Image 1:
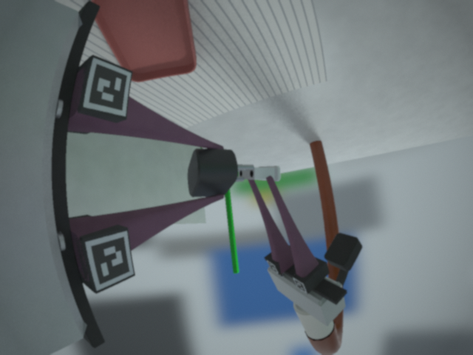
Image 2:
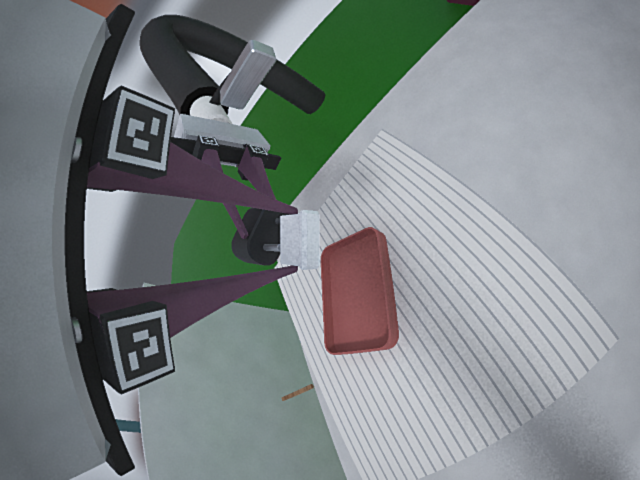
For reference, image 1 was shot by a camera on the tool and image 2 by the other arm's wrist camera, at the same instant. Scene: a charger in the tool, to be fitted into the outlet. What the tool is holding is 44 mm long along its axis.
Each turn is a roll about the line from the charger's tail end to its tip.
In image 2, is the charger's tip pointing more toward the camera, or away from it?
Toward
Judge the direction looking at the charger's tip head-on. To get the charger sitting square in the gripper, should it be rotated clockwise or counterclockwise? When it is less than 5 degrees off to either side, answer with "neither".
Counterclockwise
